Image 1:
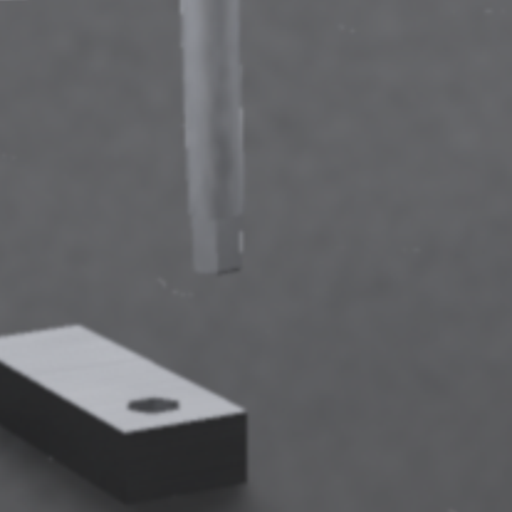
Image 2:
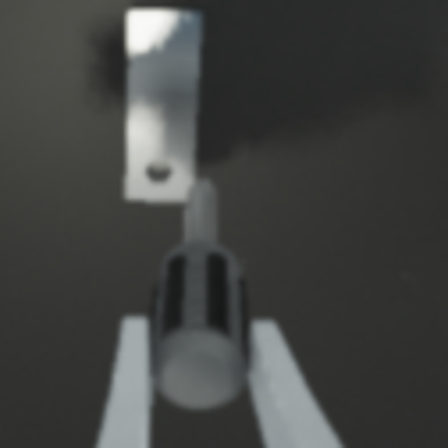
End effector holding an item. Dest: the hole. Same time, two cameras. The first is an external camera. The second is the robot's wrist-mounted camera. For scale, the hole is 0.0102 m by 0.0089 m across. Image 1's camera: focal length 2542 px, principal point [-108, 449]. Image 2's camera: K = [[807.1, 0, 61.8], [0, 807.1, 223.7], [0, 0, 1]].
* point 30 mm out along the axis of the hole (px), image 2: [158, 202]
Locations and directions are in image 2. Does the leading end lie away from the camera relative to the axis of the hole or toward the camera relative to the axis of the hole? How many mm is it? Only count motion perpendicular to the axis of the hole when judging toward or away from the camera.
0 mm
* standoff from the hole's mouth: 22 mm
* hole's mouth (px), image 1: [153, 405]
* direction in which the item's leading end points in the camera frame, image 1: [0.08, 0.92, 0.38]
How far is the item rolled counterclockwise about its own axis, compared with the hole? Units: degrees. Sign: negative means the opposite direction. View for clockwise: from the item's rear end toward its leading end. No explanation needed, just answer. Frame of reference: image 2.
0
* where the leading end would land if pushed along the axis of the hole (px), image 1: [219, 391]
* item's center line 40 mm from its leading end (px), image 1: [210, 36]
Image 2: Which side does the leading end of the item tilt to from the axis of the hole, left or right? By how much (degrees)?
right, 4°
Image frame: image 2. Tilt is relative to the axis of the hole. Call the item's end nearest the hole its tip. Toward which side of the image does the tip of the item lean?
Right
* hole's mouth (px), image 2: [158, 171]
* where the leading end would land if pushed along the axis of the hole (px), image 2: [198, 167]
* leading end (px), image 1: [218, 267]
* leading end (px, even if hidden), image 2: [201, 190]
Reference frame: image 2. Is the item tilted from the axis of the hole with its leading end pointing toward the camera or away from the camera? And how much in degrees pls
toward, 3°
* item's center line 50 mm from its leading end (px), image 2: [200, 266]
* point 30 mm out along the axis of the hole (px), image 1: [150, 234]
